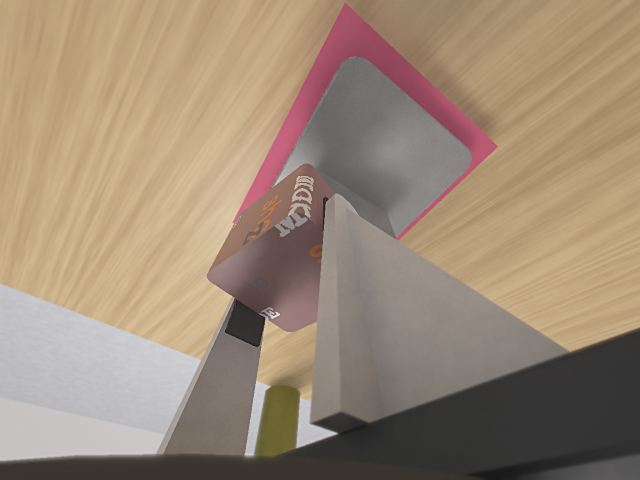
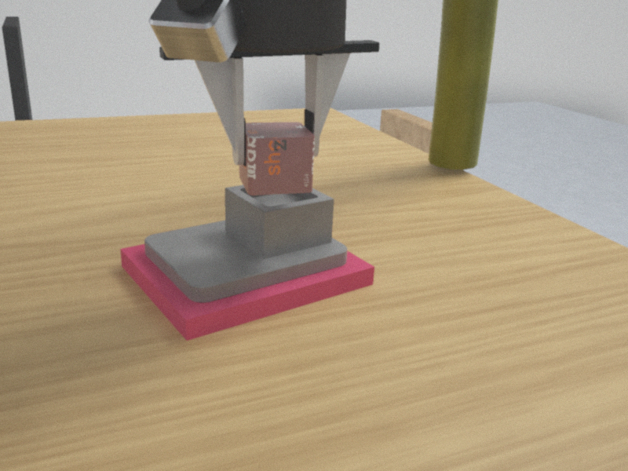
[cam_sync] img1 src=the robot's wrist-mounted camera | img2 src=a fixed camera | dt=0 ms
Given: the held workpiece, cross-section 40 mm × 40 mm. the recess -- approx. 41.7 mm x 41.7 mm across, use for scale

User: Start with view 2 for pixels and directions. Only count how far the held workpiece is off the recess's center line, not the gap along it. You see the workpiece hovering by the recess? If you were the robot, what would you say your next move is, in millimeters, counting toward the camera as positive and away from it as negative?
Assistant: -35.4 mm
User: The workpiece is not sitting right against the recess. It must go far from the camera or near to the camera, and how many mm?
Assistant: Far from the camera, by 35.4 mm.
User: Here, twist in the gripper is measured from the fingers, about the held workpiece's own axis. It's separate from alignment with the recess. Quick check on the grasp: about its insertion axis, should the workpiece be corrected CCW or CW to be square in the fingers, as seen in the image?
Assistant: CCW
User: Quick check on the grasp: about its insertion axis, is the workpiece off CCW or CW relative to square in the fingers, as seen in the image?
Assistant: CW
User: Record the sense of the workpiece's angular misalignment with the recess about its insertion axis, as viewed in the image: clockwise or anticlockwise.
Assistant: clockwise
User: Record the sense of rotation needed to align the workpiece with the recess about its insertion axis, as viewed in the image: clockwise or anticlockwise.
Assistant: anticlockwise
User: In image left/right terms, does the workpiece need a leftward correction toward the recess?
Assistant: No
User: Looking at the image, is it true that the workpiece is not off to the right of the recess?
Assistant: Yes
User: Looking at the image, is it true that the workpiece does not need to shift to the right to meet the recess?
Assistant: No
